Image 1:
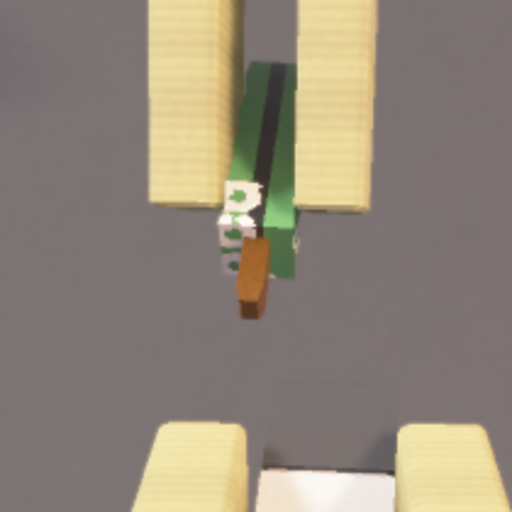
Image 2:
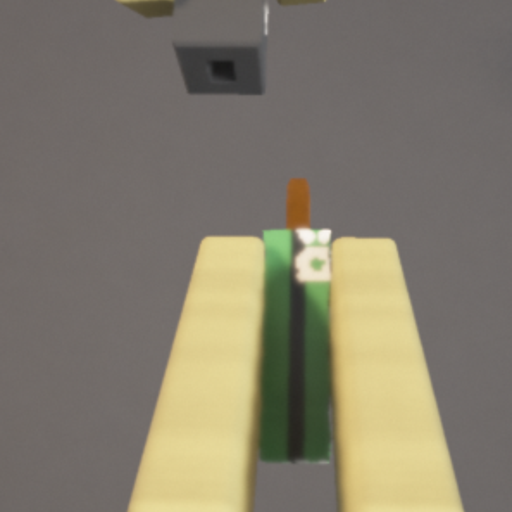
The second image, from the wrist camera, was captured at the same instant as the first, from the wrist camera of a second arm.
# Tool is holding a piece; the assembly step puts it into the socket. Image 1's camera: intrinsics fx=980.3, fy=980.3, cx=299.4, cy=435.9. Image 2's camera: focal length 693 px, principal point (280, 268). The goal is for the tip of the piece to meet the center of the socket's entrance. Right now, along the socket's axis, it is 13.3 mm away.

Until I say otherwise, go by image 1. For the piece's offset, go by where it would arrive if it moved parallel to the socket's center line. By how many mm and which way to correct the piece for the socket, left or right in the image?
9 mm right
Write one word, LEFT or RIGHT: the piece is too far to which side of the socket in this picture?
LEFT
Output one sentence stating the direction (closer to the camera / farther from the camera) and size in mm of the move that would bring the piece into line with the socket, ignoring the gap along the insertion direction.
Move it 3 mm closer to the camera.
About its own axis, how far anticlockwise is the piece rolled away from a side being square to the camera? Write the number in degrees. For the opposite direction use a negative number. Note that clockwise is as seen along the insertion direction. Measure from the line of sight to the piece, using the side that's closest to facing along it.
-7.9
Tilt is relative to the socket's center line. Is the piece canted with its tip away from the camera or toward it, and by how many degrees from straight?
Tip away from the camera, 2.8°
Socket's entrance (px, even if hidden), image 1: (337, 422)
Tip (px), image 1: (249, 310)
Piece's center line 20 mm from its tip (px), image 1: (271, 158)
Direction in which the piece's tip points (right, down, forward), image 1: [-0.09, 0.85, -0.51]
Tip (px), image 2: (299, 183)
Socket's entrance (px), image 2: (221, 72)
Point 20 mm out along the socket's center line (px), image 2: (215, 234)
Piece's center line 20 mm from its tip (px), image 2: (297, 356)
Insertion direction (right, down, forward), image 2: [0.02, -0.97, 0.25]
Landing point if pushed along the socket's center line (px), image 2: (300, 78)
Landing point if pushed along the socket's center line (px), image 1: (230, 427)
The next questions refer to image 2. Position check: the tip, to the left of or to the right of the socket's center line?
Right
